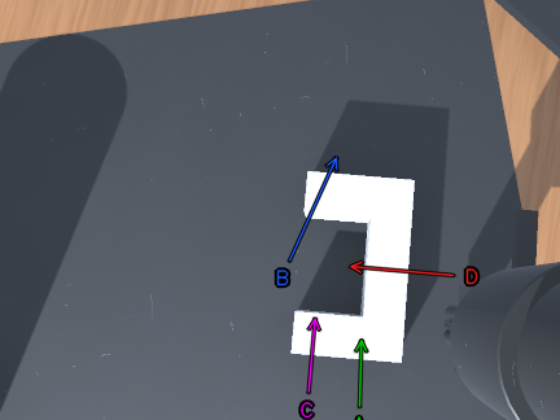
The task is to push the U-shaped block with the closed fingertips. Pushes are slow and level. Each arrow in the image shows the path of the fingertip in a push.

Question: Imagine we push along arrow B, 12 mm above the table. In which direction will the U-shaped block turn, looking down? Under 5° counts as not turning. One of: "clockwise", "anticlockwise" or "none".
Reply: clockwise
